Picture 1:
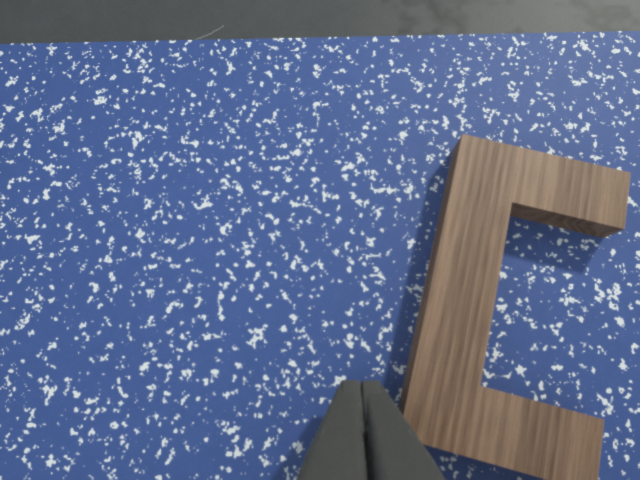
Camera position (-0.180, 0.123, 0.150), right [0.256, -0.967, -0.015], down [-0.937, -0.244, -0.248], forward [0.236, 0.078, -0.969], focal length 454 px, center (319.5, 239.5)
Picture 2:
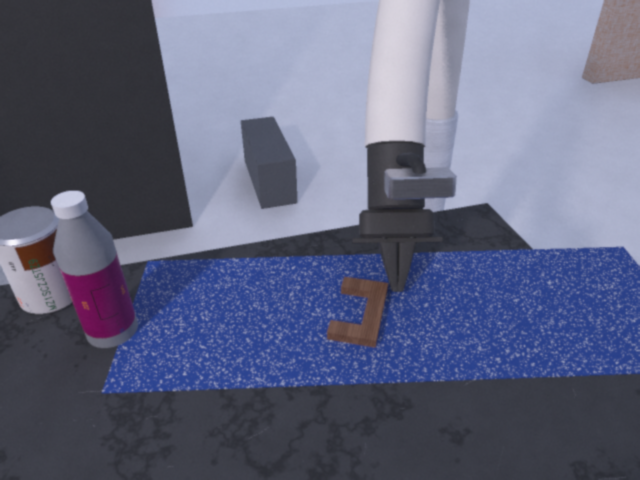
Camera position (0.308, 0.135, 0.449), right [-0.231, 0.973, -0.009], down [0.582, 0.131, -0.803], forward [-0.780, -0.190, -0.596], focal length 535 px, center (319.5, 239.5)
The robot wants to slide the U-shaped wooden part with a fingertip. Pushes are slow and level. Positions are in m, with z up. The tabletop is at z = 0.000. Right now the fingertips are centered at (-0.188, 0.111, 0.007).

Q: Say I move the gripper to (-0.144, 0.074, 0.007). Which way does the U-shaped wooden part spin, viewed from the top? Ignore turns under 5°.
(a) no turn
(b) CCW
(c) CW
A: b
